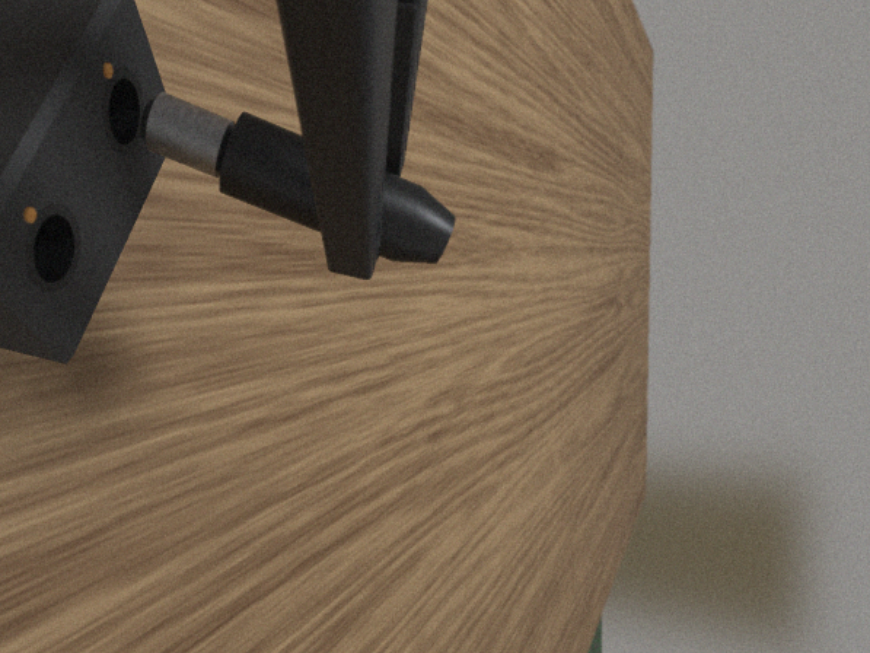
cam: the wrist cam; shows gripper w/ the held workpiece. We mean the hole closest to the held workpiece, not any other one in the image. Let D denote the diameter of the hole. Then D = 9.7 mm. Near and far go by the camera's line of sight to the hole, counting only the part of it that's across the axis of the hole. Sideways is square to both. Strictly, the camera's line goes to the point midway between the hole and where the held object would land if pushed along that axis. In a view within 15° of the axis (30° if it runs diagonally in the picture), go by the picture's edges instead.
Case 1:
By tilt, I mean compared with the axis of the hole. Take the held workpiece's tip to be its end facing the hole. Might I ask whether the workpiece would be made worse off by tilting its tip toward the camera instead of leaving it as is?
Yes
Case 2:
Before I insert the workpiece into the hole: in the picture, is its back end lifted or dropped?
Dropped
